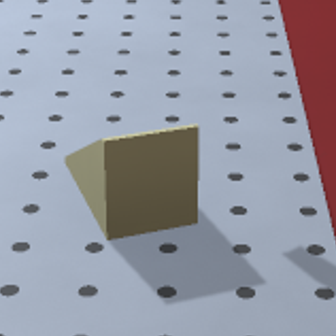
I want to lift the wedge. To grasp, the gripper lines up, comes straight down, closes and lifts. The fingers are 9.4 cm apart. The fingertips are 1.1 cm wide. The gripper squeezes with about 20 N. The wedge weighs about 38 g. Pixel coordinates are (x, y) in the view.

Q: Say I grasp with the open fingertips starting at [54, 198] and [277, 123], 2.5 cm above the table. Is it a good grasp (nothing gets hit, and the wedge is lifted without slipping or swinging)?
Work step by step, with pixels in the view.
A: Way in: clear.
The fingers overlap it by 1.4 cm from their tips.
Width at the pads: 3.4 cm
Once gripped, the pads press on it about 5° from head-on.
Weight: about 38 g
Center of mass: [134, 171], 1.8 cm horizontally from the middle of where it's gripped
The pads can hold that.
Answer: Yes.
